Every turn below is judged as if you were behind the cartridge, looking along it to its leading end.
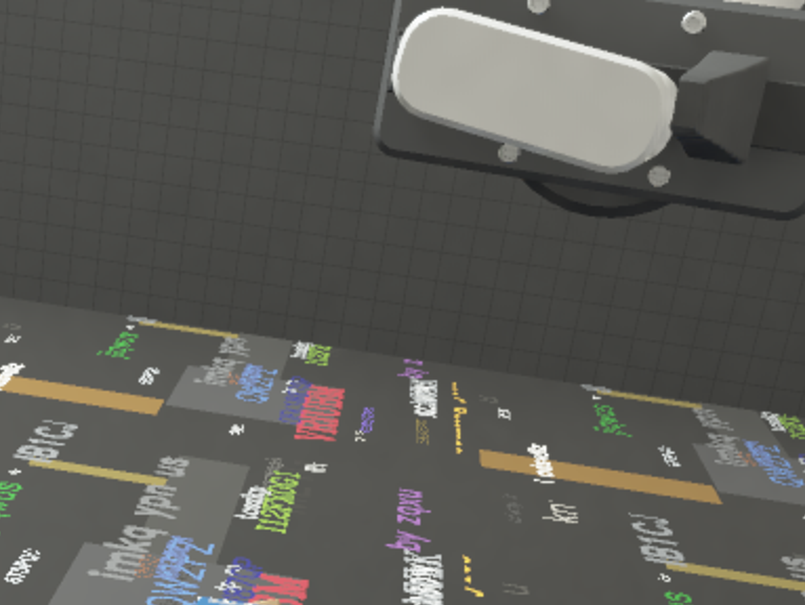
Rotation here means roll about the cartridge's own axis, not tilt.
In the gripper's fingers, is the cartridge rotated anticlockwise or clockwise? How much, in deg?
anticlockwise, 7.7°
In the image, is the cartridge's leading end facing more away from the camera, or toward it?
toward
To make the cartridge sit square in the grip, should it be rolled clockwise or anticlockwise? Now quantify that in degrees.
clockwise, 7.7°
